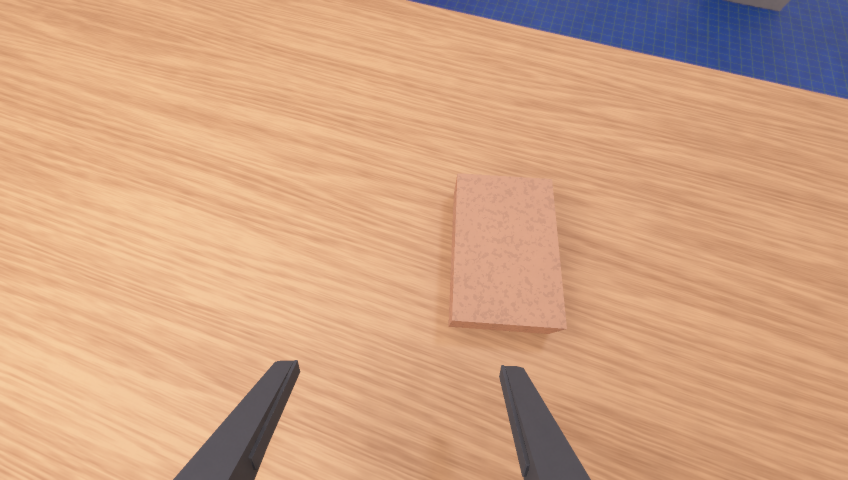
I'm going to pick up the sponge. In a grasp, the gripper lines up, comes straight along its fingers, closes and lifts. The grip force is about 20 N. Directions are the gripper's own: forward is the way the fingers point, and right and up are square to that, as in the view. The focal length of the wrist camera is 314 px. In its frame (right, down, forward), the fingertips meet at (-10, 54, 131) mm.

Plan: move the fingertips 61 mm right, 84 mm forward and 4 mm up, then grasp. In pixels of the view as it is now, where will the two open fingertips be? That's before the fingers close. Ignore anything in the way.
(439, 258) and (568, 261)

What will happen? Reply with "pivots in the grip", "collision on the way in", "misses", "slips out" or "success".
success
